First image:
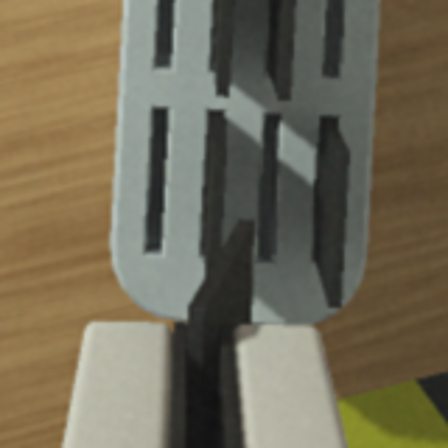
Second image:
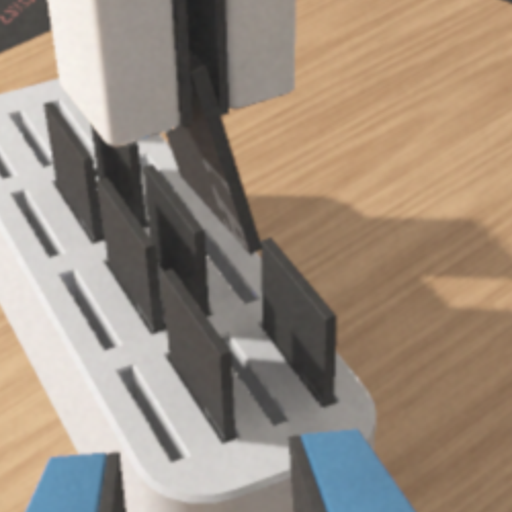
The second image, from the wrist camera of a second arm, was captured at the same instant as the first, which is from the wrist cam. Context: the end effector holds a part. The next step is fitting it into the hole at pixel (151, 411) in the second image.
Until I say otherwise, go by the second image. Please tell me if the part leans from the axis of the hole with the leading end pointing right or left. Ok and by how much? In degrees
right, 12 degrees

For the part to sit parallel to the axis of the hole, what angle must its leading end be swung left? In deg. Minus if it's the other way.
+12

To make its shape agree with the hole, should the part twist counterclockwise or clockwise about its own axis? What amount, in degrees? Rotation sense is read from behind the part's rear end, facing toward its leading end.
clockwise, 2 degrees

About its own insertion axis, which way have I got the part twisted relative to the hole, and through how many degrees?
Counterclockwise, through 2 degrees.

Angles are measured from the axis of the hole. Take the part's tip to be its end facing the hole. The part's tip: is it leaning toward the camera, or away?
away

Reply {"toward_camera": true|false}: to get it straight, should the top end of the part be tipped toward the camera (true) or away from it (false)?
{"toward_camera": false}

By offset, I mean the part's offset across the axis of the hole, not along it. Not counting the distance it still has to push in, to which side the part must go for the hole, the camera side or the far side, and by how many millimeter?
To the camera side, 0.7 mm.

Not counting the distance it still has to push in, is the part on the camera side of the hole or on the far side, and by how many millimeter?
On the far side, 0.7 mm.

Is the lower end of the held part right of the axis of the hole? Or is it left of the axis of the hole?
right

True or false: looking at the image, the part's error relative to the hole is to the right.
True
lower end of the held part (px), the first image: [245, 308]
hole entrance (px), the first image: [157, 181]
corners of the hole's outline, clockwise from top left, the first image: [153, 108], [169, 109], [162, 255], [145, 254]
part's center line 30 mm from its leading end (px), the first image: [197, 410]
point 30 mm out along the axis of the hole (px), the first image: [152, 246]
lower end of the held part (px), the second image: [220, 211]
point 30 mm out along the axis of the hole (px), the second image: [136, 275]
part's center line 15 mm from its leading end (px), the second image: [193, 133]
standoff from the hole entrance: 40.1 mm
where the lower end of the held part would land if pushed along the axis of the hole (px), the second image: [229, 402]
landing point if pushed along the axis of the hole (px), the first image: [233, 210]
